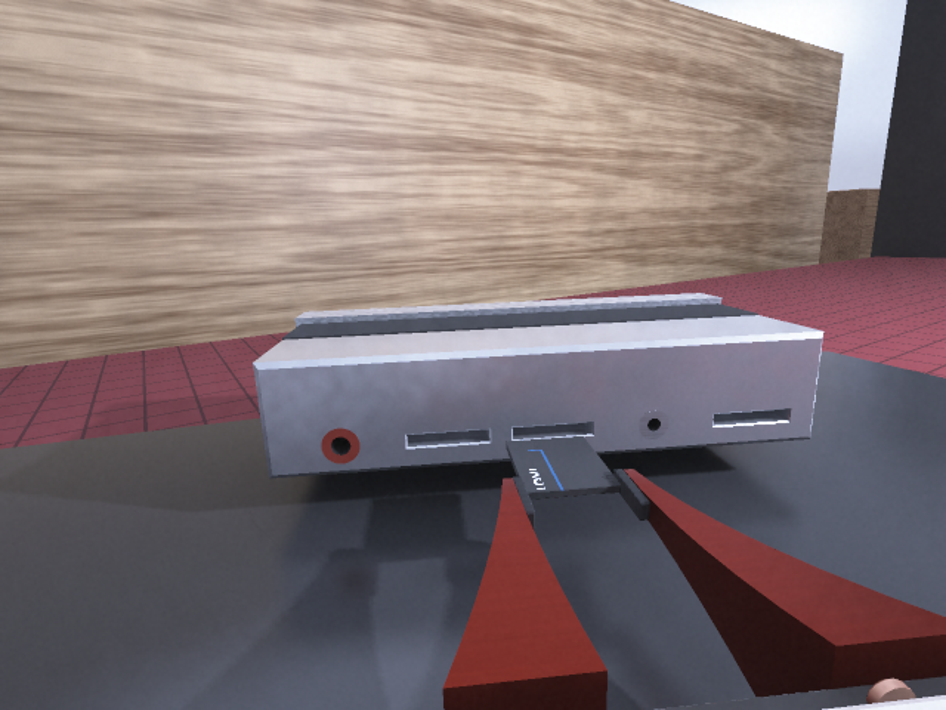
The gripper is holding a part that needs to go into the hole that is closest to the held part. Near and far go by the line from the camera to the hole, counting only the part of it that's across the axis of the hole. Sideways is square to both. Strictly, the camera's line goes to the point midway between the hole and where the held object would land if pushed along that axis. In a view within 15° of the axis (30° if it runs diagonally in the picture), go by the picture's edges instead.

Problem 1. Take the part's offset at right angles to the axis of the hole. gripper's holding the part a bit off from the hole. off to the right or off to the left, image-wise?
to the left
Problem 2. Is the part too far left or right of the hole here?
left
